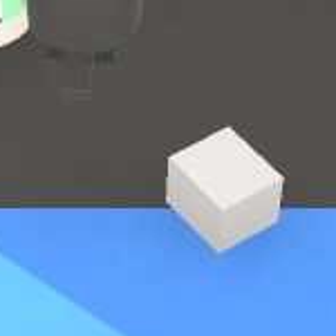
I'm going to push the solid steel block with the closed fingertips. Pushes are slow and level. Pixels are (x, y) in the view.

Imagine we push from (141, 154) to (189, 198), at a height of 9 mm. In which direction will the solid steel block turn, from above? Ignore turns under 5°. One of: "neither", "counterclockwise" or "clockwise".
counterclockwise
